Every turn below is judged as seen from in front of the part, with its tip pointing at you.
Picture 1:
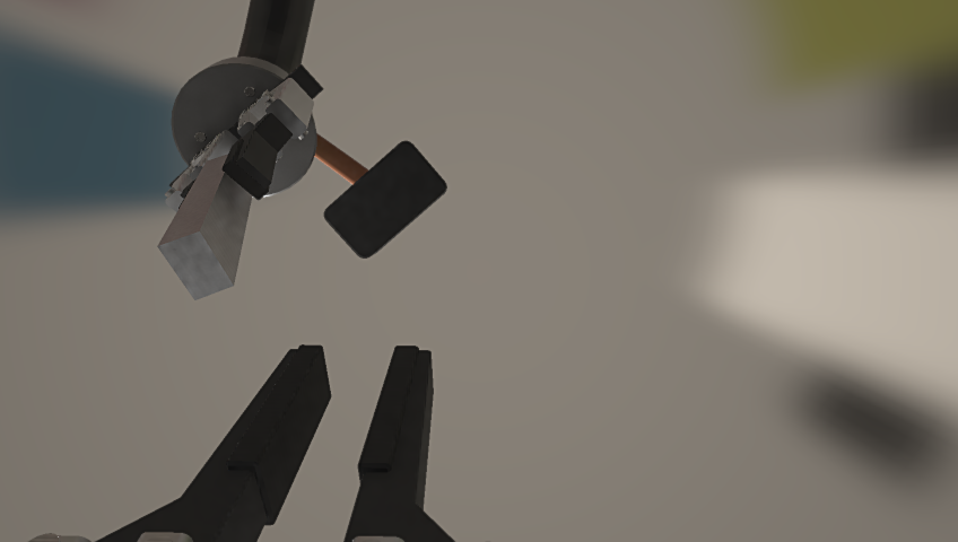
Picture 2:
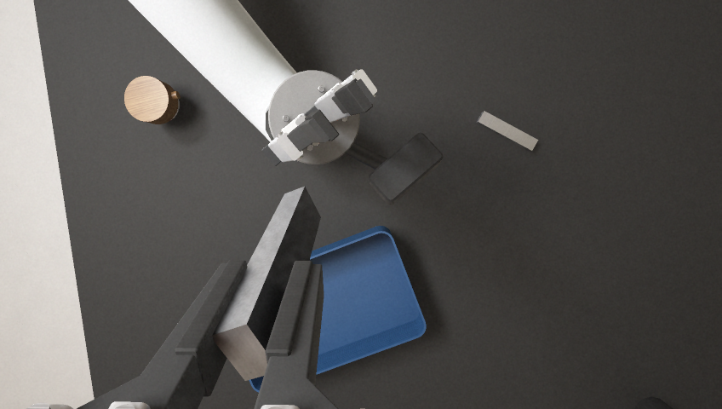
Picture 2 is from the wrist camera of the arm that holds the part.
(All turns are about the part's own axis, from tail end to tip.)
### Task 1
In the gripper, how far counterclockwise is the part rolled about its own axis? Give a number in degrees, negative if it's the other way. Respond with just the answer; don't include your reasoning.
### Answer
-22.2
